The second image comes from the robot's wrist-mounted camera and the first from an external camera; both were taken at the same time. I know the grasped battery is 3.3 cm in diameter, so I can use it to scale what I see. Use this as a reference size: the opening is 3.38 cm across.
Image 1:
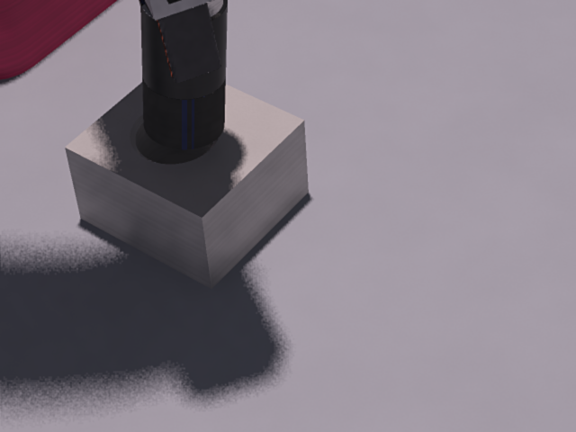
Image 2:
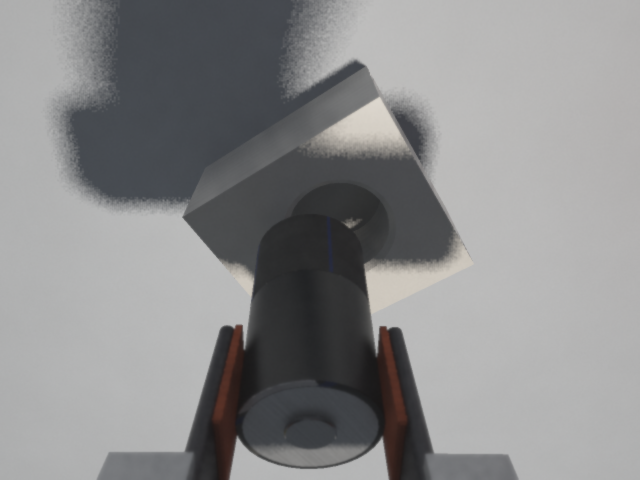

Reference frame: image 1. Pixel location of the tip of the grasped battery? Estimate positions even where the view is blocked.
(184, 124)

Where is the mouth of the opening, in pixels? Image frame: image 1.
(174, 132)

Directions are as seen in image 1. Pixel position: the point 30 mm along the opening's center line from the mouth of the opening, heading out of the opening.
(166, 77)

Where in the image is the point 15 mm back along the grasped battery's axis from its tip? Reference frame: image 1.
(184, 95)

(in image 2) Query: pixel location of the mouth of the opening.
(339, 231)

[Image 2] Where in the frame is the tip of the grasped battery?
(310, 256)

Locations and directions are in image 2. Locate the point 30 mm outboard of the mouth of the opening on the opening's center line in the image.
(344, 283)

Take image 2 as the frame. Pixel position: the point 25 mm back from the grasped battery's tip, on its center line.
(310, 313)

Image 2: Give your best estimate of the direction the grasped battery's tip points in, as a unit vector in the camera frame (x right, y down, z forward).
[-0.02, -0.59, 0.80]

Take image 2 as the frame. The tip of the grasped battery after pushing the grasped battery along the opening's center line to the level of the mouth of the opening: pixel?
(310, 237)

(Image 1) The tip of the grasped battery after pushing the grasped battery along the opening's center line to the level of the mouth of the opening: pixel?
(187, 145)

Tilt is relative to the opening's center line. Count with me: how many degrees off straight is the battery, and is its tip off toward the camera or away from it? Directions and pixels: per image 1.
2 degrees, toward the camera.

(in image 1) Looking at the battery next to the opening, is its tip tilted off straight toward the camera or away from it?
Its tip is tilted off toward the camera.

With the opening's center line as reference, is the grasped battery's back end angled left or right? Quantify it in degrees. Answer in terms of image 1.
Right, 6°

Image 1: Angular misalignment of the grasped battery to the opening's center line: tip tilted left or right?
Left

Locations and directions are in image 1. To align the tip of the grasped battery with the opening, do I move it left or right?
Left

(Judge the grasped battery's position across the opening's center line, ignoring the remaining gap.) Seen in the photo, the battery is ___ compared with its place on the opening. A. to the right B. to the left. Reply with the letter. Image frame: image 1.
A

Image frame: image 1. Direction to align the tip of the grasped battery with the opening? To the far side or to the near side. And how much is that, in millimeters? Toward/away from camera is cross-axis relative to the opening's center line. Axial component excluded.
Far side, 9.0 mm

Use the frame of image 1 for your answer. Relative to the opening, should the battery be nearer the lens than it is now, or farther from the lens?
Farther

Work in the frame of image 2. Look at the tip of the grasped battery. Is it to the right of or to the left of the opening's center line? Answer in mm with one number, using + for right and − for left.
-9.8

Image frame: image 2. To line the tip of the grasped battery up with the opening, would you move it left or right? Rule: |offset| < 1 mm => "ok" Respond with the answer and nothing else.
Right
